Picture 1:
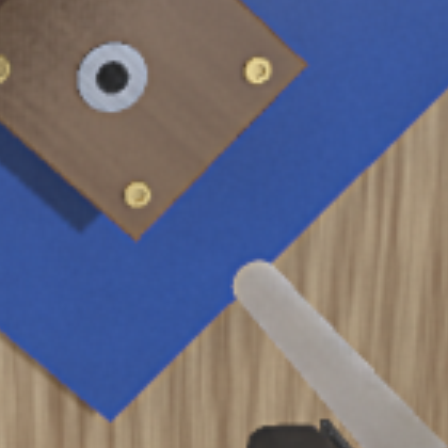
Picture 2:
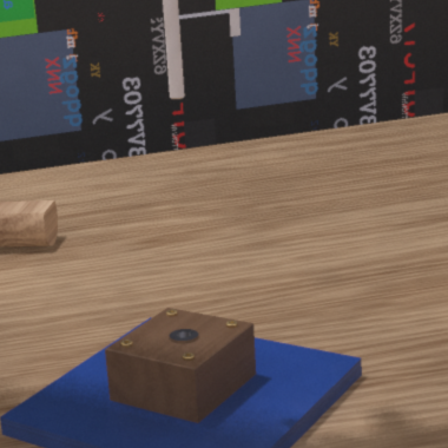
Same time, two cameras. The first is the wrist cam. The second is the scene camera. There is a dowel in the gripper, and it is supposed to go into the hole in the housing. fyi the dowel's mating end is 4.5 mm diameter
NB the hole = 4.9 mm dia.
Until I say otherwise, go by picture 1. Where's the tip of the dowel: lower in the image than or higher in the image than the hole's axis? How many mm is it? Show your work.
Leading end at [255, 282], hole at [112, 77]
Gap along the axis ≈ 82.2 mm
Pushed straight in, it lands at [90, 98]
Its miss has a component of 21.1 px down in the image
Scale that way ≈ 6.84 px/mm
Offset = 21.1 / 6.84 = 3.1 mm
Final answer: Lower, 3.1 mm

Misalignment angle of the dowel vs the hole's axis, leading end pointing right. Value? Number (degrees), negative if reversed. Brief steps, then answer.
Leading end at [255, 282]
30 mm back along its center line: [367, 407]
If it were straight, that would be at [367, 407]
The difference has a component of 0.2 px right
At about 12.76 px/mm, that's 0.2 / 12.76 = 0.0 mm
Its back end leans asin(0.0 / 30) = 0° that way
Final answer: 0

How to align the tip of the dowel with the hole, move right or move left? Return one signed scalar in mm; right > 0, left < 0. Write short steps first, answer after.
Leading end at [255, 282], hole at [112, 77]
Gap along the axis ≈ 82.2 mm
Pushed straight in, it lands at [90, 98]
Its miss has a component of 20.3 px left
Scale that way ≈ 6.87 px/mm
Offset = 20.3 / 6.87 = 3.0 mm
Final answer: +3.0

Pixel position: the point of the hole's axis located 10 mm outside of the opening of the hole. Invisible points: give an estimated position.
[127, 92]

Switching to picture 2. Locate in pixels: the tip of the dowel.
[177, 98]

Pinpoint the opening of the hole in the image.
[183, 334]

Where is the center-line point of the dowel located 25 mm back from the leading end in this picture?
[171, 17]

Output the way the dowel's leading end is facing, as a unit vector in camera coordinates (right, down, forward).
[0.11, 0.94, 0.32]

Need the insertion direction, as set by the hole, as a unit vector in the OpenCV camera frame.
[0.11, 0.94, 0.32]

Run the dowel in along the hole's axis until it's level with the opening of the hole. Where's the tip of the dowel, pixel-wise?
[194, 337]

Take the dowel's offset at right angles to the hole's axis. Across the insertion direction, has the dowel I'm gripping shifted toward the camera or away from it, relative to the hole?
It has shifted toward the camera.
